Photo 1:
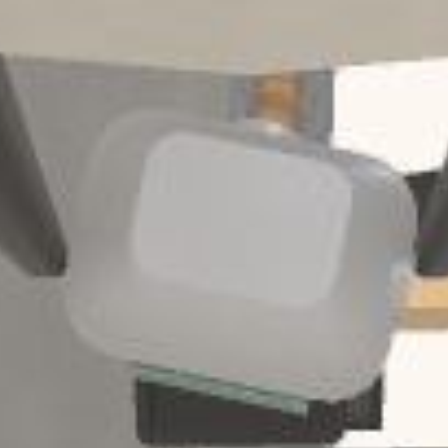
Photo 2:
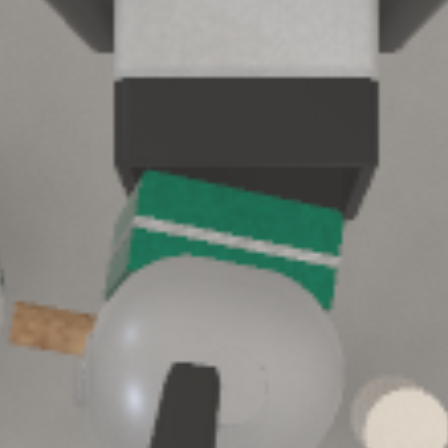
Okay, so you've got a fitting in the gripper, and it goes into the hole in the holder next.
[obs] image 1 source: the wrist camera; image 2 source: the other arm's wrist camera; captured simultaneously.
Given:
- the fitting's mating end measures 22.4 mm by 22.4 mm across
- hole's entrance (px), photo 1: [240, 335]
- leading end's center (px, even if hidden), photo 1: [239, 312]
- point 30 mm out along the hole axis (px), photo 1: [235, 296]
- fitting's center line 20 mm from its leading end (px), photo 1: [240, 257]
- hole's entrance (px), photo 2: [246, 195]
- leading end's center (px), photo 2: [224, 211]
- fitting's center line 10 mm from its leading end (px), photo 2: [211, 296]
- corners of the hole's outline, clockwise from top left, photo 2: [130, 167], [361, 167], [342, 219], [149, 219]
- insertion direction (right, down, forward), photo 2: [0.00, -1.00, 0.03]
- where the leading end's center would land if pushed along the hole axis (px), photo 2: [224, 195]
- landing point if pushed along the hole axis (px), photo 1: [239, 315]

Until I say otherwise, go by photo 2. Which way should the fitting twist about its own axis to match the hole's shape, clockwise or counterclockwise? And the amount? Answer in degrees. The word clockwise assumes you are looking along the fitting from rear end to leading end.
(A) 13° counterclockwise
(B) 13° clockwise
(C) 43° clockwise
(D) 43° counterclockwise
A

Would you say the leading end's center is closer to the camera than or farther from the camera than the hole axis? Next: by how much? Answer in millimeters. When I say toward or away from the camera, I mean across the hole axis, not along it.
0.1 mm farther

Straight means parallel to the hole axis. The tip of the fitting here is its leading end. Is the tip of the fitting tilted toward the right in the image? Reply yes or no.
yes

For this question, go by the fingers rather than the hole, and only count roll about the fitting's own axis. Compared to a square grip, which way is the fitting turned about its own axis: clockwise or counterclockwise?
clockwise

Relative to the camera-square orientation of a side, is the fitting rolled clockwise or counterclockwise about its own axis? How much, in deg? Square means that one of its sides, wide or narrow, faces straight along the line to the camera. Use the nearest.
10° clockwise

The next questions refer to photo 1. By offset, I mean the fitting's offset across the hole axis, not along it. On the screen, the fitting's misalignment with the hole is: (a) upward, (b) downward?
(a) upward

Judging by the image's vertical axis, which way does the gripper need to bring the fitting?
Down
